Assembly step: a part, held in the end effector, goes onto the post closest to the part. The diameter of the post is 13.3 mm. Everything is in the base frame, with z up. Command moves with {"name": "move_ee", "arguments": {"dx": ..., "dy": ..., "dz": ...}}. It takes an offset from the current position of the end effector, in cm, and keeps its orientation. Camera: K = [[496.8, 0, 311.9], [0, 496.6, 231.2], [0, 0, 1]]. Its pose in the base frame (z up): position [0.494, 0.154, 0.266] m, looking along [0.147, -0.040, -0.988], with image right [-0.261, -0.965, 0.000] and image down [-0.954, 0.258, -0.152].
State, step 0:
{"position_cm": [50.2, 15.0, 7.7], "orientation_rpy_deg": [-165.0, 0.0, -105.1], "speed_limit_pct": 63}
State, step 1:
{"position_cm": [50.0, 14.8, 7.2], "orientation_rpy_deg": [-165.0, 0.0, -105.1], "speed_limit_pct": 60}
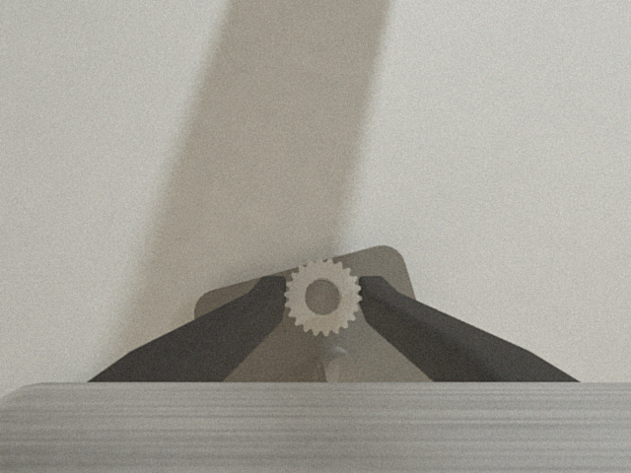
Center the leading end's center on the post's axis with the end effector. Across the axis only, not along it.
{"name": "move_ee", "arguments": {"dx": 0.0, "dy": 0.0, "dz": 0.0}}

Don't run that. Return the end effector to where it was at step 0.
{"name": "move_ee", "arguments": {"dx": 0.2, "dy": 0.2, "dz": 0.5}}

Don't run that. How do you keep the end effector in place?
{"name": "move_ee", "arguments": {"dx": 0.0, "dy": 0.0, "dz": 0.0}}

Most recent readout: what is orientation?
[-165.0, 0.0, -105.1]
